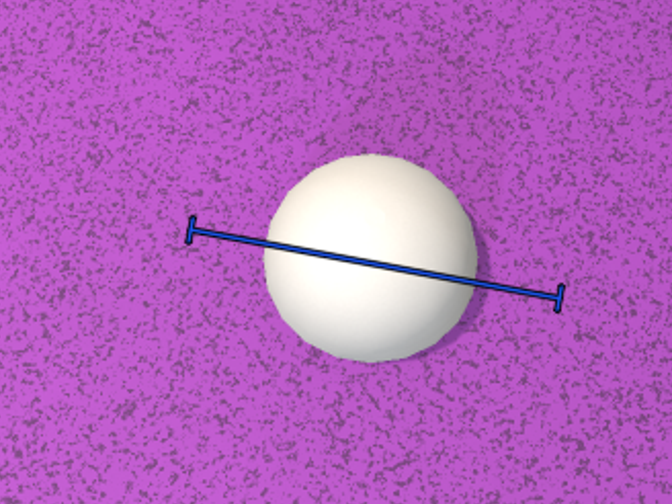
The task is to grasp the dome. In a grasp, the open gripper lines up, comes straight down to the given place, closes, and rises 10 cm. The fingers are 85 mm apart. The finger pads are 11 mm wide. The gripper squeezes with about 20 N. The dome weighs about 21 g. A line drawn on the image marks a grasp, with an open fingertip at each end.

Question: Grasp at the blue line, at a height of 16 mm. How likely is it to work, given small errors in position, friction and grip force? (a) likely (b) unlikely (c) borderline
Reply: b
